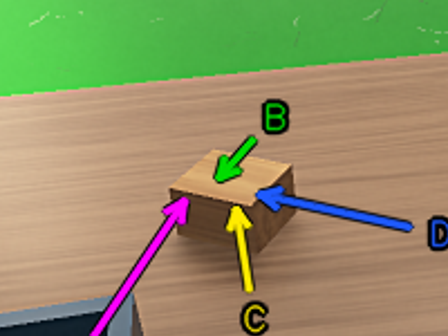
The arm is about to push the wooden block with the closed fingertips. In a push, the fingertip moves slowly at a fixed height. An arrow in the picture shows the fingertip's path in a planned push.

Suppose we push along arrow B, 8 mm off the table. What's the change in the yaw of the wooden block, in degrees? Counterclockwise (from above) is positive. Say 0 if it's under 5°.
22
